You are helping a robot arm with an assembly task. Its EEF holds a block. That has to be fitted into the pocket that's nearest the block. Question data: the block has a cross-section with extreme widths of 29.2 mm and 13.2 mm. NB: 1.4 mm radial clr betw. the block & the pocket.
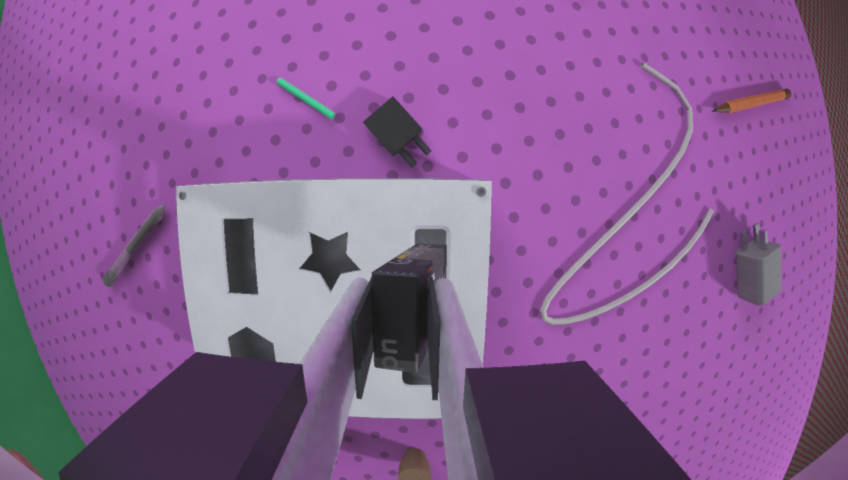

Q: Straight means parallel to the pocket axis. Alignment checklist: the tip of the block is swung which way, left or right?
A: right
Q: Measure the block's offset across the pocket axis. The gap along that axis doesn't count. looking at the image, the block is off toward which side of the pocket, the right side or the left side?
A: the left side
